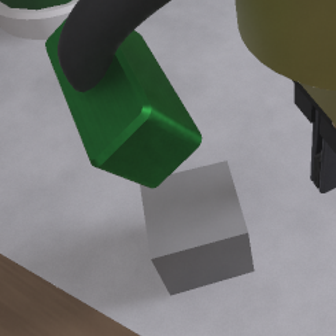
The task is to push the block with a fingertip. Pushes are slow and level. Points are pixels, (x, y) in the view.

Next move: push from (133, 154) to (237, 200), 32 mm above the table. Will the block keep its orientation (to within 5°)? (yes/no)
no
